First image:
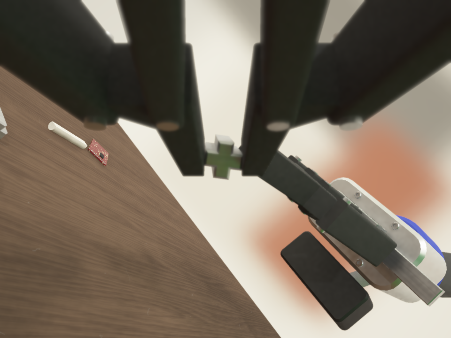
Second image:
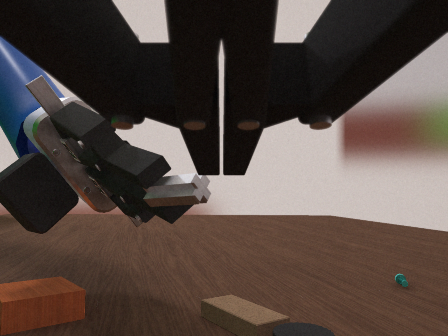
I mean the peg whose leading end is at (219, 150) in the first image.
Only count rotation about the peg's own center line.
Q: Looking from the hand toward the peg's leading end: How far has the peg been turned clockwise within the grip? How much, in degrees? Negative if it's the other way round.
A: +8.2
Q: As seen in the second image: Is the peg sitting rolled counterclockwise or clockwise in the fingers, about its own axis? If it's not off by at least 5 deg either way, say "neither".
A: counterclockwise
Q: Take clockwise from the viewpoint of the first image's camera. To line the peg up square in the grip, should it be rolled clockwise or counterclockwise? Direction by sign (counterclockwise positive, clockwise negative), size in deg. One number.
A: +8.2
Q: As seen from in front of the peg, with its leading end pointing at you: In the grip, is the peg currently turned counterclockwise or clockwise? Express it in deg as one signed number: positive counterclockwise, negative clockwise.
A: +8.2
